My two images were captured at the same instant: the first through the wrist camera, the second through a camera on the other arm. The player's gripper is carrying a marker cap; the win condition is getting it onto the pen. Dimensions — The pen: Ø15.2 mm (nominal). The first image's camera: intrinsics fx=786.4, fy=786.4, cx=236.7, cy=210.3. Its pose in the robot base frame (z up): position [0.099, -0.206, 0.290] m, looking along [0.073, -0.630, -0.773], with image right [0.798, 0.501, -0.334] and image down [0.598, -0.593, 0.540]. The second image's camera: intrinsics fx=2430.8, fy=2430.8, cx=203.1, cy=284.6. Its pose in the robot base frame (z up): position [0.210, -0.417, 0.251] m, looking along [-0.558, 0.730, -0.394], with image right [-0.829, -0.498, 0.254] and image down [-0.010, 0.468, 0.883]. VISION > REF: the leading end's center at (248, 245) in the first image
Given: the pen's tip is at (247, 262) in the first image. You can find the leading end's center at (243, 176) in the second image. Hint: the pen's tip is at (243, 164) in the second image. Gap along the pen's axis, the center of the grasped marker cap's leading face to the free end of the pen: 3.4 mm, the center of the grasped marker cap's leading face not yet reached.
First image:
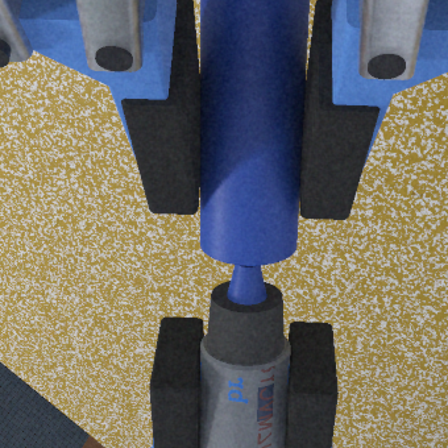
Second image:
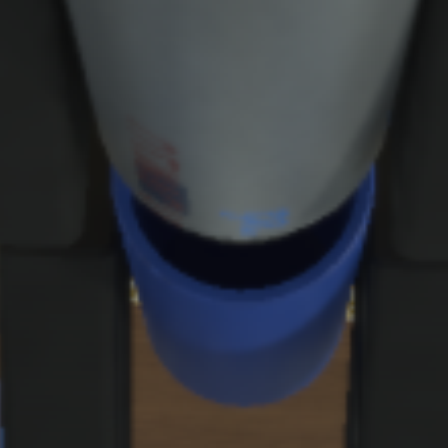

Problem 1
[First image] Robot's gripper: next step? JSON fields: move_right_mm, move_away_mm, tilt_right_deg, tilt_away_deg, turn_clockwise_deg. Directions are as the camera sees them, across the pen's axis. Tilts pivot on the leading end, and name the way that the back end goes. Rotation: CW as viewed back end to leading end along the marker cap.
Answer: {"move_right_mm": 0.0, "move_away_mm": 0.1, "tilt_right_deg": 0, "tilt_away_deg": 0, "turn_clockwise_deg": 0}
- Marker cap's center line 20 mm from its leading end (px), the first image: (251, 141)
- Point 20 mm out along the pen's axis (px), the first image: (250, 160)
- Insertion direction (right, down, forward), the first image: [-0.02, 0.93, 0.37]
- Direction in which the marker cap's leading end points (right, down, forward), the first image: [-0.02, 0.93, 0.37]
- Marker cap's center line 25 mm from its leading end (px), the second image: (243, 247)
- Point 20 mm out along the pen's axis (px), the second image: (243, 225)
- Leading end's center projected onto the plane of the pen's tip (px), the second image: (242, 165)
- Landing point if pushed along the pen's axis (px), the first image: (247, 262)
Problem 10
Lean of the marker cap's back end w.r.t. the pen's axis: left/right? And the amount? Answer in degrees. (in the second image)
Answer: 0°
